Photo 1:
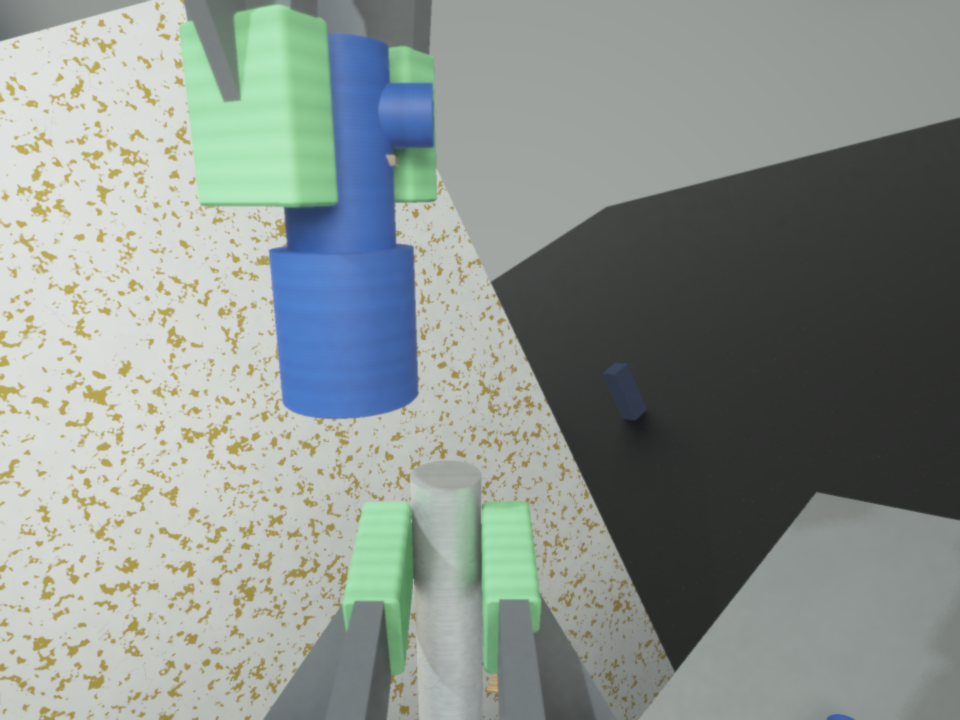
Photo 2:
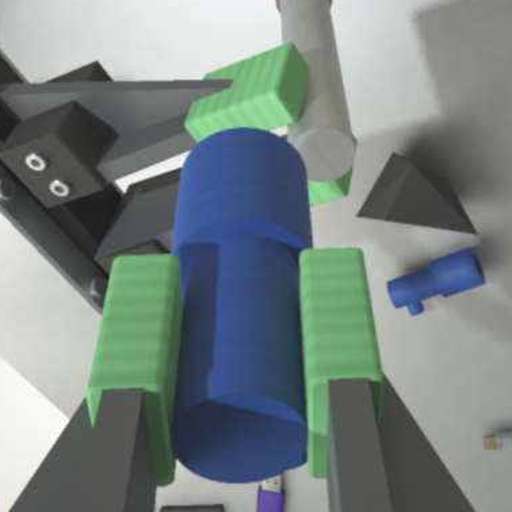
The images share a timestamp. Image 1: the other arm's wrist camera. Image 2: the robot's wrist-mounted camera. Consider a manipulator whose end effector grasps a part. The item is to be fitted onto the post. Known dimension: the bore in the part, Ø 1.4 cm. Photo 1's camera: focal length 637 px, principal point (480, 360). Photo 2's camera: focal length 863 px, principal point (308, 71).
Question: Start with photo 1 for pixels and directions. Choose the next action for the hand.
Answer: Move the part 15.4 mm right and 6.9 mm to the far side. Then push it straight on.
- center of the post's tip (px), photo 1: (445, 474)
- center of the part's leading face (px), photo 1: (351, 396)
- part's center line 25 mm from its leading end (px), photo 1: (342, 239)
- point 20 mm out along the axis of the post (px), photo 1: (443, 369)
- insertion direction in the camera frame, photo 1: [0.01, 0.97, 0.26]
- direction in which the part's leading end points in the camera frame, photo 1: [0.01, 0.97, 0.26]
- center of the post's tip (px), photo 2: (322, 155)
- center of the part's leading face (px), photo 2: (244, 178)
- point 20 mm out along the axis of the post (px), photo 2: (330, 221)
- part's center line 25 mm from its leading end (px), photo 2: (242, 281)
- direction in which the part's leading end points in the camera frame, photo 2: [-0.05, -0.49, 0.87]
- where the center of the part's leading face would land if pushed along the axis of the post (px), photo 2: (245, 121)
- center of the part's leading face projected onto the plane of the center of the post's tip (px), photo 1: (358, 498)
